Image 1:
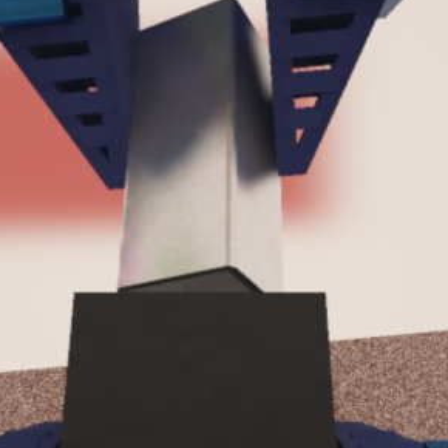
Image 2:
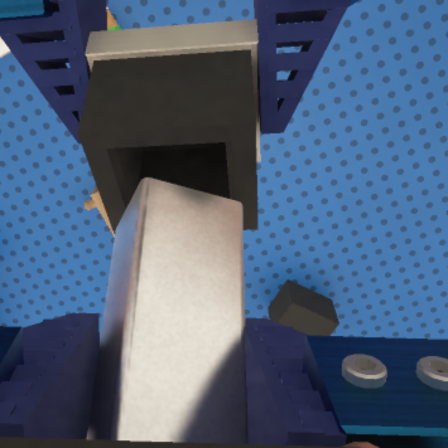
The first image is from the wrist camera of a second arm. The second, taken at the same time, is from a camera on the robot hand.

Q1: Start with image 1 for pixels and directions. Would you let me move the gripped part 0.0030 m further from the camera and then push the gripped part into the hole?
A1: Not yet. That move goes the wrong way. Turn the gripped part 27° anticlockwise, as seen from its rear end. Move the gripped part 0.0030 m nearer to the camera. Then slide it straight in.

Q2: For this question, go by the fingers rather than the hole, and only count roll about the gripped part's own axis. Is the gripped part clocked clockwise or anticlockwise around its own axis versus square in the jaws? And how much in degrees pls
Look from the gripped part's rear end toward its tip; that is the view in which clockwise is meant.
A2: clockwise, 20°

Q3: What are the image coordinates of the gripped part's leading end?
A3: [203, 300]

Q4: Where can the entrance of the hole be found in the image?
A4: [202, 331]

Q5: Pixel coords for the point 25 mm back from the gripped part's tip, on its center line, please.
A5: [206, 164]

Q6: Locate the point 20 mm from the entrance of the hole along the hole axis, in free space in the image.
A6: [203, 210]

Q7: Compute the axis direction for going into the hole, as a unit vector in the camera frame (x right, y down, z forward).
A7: [0.00, 0.92, -0.40]

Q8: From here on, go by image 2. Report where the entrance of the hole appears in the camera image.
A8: [176, 185]

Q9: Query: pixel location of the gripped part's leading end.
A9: [176, 218]

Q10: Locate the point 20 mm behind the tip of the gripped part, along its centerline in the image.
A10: [170, 312]

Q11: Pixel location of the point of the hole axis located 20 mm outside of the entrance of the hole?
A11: [171, 272]

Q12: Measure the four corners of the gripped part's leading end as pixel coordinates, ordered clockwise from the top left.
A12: [143, 175], [245, 203], [204, 254], [114, 232]

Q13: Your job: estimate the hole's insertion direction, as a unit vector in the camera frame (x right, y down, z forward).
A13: [0.03, -0.77, 0.64]

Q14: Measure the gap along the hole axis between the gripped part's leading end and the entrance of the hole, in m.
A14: 0.0059 m

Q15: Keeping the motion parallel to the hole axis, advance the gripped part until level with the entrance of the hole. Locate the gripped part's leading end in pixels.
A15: [178, 195]

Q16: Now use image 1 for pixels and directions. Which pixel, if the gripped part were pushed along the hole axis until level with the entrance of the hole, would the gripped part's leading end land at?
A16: [202, 337]
